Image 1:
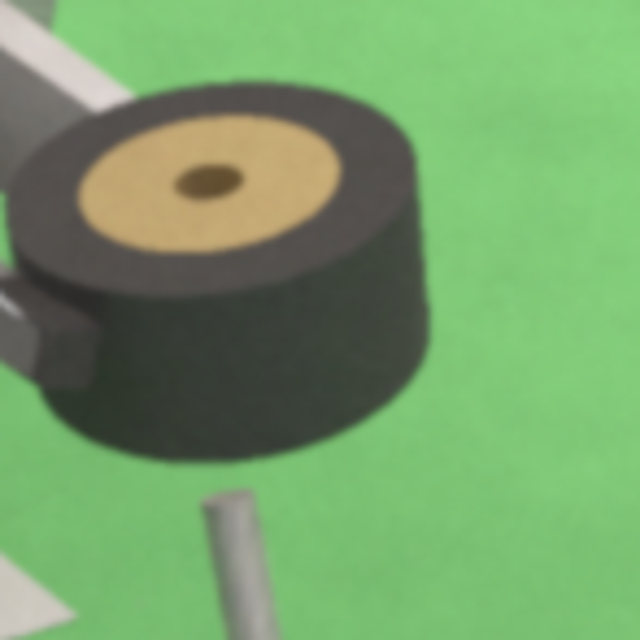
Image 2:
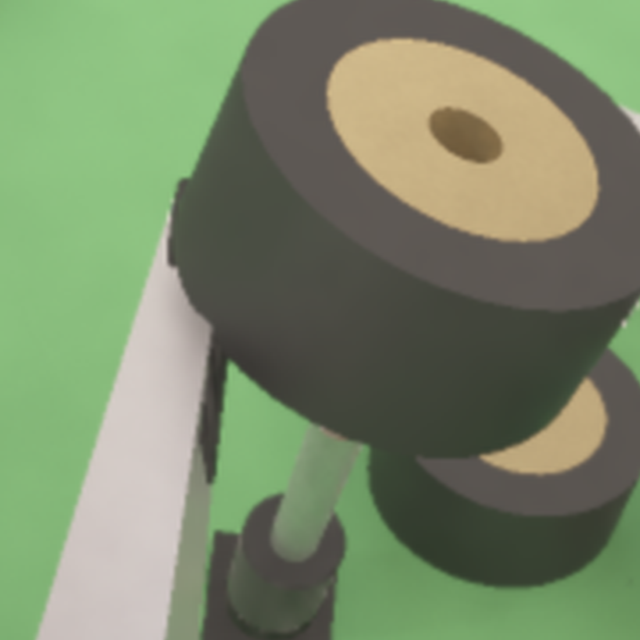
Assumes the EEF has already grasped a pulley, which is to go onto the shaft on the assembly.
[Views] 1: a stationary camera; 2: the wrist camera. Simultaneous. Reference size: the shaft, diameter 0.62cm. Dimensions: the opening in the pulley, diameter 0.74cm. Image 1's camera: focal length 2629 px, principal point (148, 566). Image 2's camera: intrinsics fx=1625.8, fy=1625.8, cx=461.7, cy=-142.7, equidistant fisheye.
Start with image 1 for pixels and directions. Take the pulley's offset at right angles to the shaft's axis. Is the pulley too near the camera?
Yes

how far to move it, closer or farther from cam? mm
farther, 5.9 mm

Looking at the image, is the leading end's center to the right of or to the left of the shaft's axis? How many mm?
Right, 3.3 mm

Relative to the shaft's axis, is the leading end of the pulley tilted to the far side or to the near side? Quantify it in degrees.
Far side, 24 degrees

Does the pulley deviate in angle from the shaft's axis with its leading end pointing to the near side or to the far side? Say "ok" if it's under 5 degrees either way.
Far side

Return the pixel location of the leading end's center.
(231, 351)

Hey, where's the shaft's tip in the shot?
(227, 496)

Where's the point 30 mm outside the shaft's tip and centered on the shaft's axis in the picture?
(178, 232)

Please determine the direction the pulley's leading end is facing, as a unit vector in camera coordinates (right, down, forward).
[0.13, 0.78, 0.62]

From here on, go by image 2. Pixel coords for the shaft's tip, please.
(343, 413)

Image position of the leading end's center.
(380, 290)

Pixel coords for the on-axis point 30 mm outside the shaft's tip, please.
(389, 296)

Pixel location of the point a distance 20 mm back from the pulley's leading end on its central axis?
(461, 143)

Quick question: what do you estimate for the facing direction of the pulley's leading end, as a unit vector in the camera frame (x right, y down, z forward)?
[-0.40, 0.81, 0.43]

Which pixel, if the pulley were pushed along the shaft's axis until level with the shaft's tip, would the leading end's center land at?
(355, 356)

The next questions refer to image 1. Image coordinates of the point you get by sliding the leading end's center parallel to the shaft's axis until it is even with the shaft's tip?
(259, 503)

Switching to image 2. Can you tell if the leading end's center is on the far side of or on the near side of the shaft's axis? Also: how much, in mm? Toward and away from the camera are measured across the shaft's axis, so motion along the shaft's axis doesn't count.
Far side, 6.7 mm

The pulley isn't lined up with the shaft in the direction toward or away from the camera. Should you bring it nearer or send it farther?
Nearer
